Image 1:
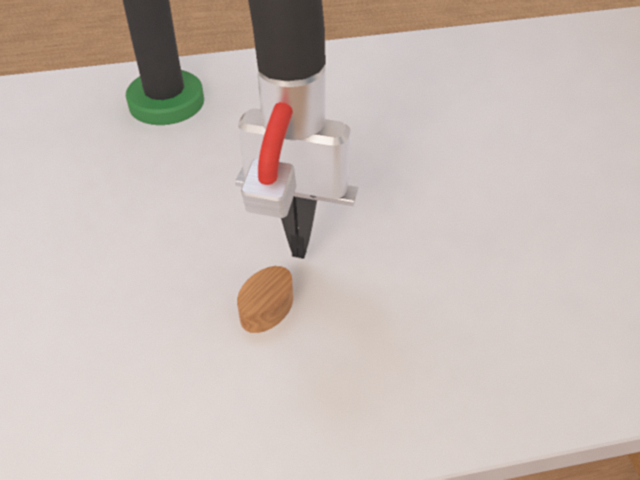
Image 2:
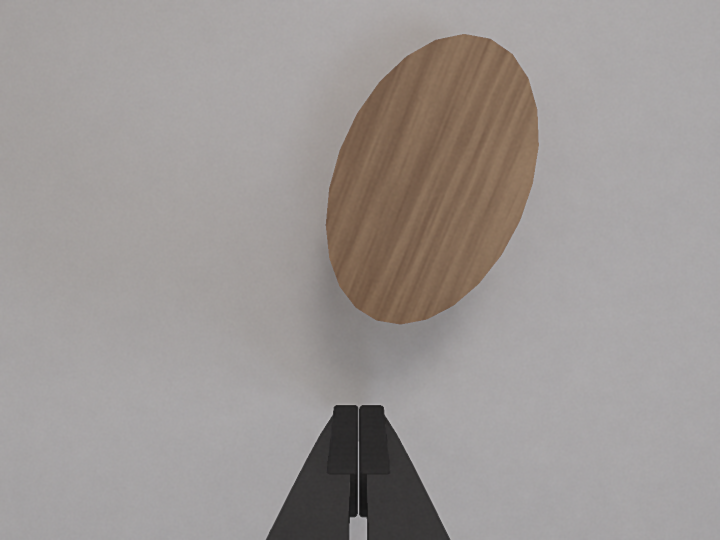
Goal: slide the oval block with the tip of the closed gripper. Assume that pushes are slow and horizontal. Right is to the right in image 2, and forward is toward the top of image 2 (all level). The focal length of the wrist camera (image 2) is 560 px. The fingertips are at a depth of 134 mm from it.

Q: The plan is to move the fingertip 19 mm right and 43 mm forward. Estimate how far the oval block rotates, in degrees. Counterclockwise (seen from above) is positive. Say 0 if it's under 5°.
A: 10
